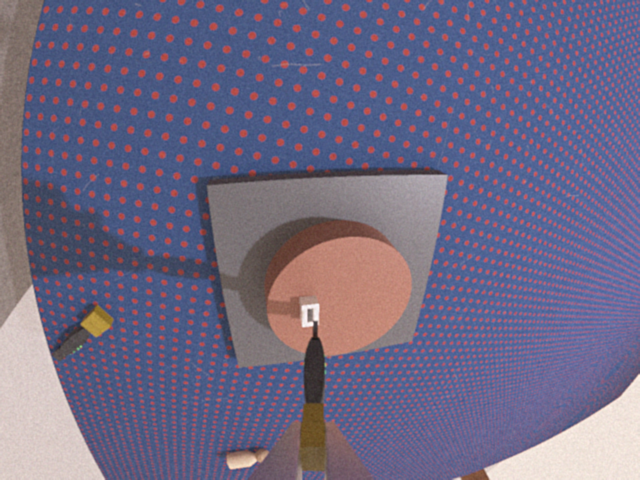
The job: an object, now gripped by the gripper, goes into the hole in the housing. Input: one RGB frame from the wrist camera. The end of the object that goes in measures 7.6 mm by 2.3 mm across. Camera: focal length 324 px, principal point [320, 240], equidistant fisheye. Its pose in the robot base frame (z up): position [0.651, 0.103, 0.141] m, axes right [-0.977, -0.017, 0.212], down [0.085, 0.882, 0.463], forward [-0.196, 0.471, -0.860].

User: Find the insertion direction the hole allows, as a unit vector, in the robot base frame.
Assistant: [0.00, 0.00, -1.00]
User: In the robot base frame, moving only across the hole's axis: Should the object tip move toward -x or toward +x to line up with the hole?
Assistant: +x
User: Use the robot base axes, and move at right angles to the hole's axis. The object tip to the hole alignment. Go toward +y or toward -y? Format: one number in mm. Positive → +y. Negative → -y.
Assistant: -1.0
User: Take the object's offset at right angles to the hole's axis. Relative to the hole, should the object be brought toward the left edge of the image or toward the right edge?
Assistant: It should be brought toward the left edge.
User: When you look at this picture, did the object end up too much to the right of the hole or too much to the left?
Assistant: right
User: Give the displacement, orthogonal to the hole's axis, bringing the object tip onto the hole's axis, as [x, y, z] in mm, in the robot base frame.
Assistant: [0.9, -1.0, 0.0]
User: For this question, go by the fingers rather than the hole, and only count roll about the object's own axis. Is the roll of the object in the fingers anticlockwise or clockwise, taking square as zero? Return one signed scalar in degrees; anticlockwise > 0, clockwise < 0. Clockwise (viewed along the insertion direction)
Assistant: 0.0
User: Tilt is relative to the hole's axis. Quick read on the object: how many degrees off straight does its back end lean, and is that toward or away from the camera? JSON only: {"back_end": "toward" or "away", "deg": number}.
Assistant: {"back_end": "toward", "deg": 11.9}
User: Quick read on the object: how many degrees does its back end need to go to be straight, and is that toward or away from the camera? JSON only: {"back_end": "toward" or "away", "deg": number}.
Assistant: {"back_end": "away", "deg": 11.9}
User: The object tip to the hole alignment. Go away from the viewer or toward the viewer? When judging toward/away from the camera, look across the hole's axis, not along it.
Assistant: toward
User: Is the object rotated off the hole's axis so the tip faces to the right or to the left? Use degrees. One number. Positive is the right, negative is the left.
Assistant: 10.0
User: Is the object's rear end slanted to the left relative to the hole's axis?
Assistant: yes
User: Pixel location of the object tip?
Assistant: [315, 327]
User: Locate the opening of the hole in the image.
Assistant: [310, 315]
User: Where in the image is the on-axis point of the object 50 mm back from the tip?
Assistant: [313, 413]
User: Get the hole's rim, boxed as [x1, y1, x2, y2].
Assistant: [307, 308, 313, 322]
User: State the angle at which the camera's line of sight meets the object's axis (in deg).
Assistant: 34.3°
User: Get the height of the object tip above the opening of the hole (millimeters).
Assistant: 7.0 mm
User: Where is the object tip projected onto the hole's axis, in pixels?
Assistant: [313, 326]
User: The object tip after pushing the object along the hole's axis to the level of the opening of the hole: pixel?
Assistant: [312, 317]
